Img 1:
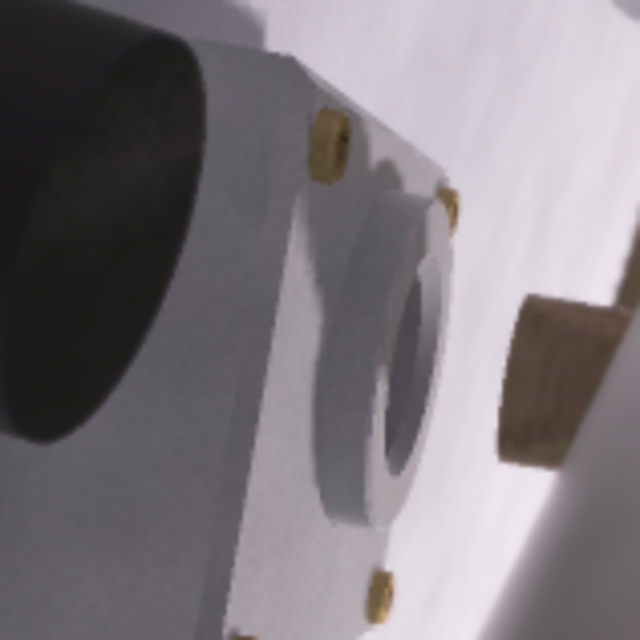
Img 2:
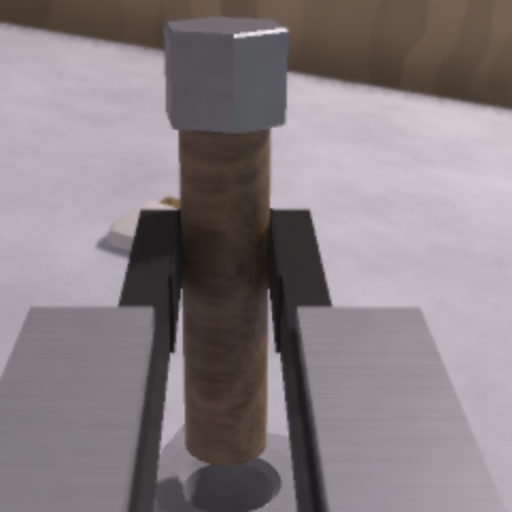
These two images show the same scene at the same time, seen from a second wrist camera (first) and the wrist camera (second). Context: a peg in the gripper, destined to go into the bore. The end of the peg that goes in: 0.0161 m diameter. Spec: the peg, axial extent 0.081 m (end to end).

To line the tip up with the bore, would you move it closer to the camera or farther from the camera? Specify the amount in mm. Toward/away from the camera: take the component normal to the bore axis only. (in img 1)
farther, 0.4 mm
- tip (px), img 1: (515,377)
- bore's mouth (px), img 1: (414,365)
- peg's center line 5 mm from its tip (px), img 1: (569,386)
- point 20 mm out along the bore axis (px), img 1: (630,402)
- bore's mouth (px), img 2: (228,481)
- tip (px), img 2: (225,442)
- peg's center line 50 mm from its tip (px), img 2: (224,200)
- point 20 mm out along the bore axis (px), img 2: (228,393)
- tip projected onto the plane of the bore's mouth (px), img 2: (225,481)
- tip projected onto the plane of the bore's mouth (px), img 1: (414,360)
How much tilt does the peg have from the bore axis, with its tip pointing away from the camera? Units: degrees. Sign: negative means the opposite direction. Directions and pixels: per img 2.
-0.1
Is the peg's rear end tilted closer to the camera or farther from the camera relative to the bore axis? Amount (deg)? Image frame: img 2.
farther, 0.1 deg
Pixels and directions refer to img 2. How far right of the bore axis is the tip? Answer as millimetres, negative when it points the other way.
-0.5
